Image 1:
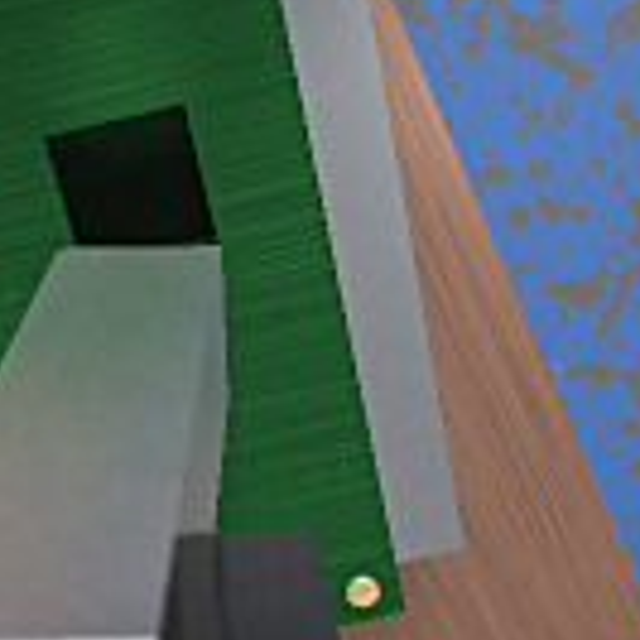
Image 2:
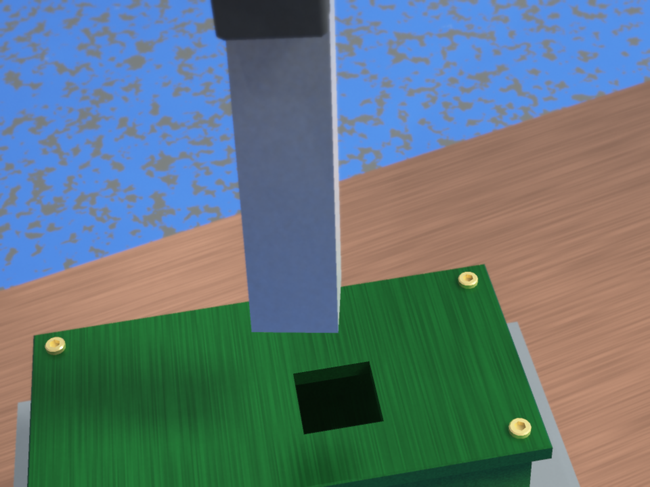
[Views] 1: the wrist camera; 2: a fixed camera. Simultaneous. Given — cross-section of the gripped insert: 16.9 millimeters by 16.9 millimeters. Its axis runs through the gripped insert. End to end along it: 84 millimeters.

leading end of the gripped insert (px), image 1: (145, 325)
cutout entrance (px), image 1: (132, 192)
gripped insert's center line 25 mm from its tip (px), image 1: (122, 410)
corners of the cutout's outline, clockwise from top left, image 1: (42, 137), (184, 103), (219, 244), (84, 276)
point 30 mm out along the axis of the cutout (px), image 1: (132, 269)
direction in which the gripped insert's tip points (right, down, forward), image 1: [0.00, -0.50, 0.86]
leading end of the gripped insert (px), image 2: (297, 305)
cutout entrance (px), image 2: (337, 396)
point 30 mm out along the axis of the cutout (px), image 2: (328, 301)
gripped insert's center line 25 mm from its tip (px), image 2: (292, 204)
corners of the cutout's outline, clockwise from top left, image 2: (293, 373), (369, 361), (383, 421), (303, 434)
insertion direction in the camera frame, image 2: [0.07, 0.73, 0.68]
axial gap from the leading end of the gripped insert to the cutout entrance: 30.2 mm
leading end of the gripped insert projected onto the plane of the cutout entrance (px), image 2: (309, 400)
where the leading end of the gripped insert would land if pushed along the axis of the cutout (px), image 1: (144, 241)
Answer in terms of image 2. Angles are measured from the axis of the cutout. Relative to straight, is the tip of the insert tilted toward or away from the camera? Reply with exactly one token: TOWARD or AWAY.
TOWARD
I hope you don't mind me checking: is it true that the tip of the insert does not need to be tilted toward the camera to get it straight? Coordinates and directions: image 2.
Yes
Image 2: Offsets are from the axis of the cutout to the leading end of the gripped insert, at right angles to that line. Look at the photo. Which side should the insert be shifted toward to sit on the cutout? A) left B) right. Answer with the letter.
B
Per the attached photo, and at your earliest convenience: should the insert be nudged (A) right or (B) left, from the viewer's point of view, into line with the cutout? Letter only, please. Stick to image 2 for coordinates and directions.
A
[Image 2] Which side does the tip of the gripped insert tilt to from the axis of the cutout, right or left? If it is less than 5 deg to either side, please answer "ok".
ok
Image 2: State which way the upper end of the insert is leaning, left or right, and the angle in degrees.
Right, 3 degrees
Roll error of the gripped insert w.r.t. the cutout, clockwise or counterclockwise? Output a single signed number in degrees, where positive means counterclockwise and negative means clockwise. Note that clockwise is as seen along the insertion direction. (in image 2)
-11
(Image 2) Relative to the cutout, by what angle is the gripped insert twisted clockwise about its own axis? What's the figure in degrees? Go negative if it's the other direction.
11
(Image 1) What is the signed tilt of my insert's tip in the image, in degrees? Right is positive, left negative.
5°
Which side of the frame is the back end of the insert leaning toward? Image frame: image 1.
Left
